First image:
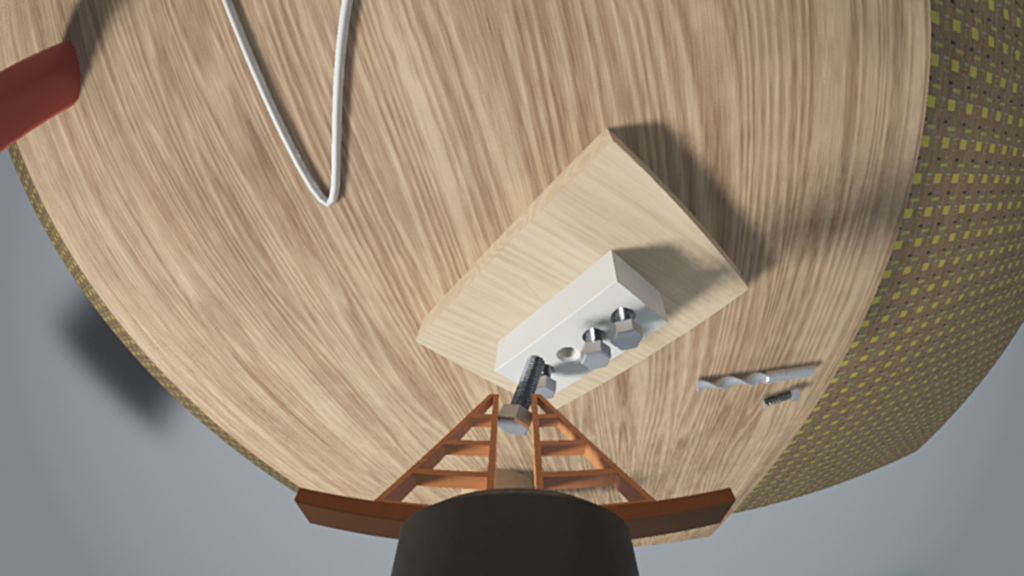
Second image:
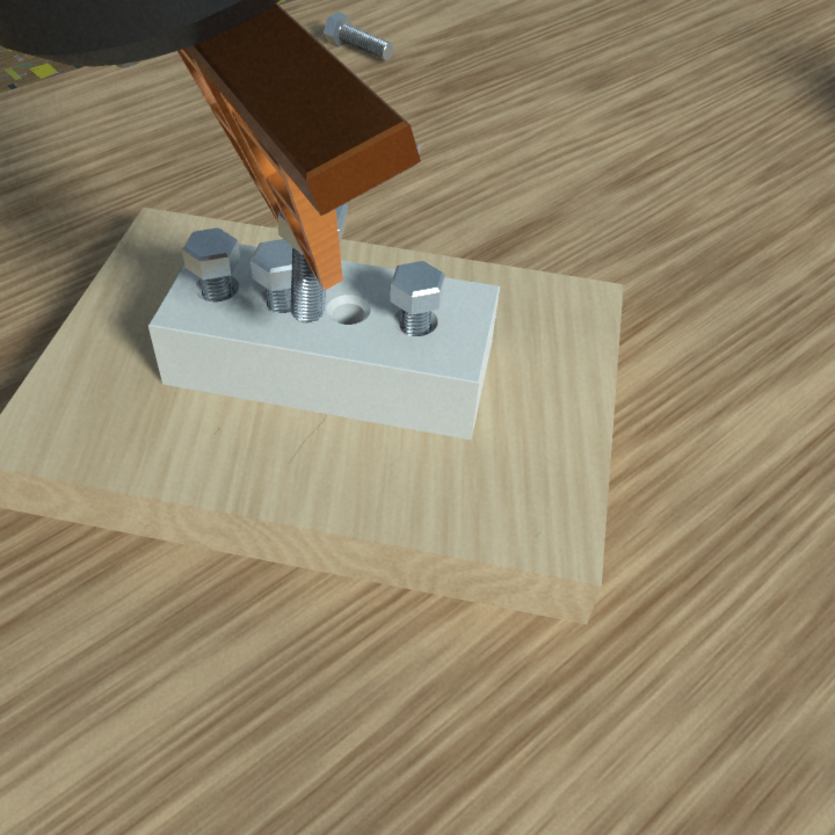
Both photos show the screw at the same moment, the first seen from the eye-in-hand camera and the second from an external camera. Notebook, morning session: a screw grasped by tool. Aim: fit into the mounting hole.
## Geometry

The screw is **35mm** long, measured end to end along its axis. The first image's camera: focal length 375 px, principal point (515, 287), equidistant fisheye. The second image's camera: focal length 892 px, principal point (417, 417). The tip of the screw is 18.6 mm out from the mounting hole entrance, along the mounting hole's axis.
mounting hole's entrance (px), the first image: (567, 354)
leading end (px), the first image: (536, 360)
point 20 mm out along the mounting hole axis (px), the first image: (567, 387)
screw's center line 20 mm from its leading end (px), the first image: (523, 397)
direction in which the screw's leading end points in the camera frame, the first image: [0.31, -0.62, 0.72]
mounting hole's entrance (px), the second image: (348, 309)
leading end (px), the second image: (307, 310)
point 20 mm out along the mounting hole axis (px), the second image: (347, 249)
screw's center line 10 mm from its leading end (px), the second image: (309, 283)
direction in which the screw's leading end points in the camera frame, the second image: [-0.14, 0.49, 0.86]
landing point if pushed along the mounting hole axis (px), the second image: (311, 366)
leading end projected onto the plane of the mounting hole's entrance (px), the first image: (538, 329)

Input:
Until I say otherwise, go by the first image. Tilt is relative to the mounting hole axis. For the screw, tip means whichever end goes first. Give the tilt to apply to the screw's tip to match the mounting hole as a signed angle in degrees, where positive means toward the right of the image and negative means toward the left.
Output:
-13°

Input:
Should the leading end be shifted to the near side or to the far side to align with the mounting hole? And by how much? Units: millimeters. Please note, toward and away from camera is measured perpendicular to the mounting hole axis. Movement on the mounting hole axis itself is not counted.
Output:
18.0 mm to the far side

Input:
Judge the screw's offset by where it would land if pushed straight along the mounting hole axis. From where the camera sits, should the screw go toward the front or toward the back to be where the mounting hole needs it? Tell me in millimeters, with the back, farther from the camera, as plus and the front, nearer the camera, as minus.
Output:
+18.0 mm
